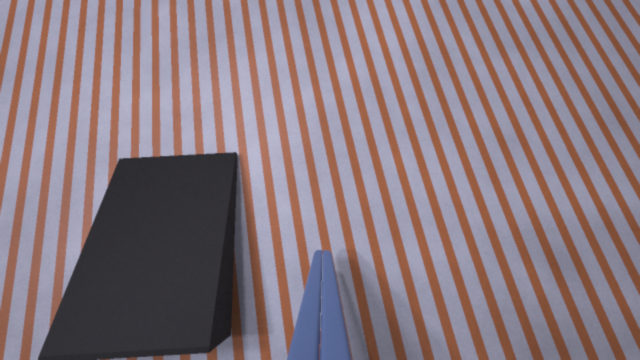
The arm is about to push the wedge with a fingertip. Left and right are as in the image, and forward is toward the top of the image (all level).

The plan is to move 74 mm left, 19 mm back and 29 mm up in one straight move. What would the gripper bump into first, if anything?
Nothing

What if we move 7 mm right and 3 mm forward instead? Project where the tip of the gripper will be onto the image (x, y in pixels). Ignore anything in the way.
(339, 246)
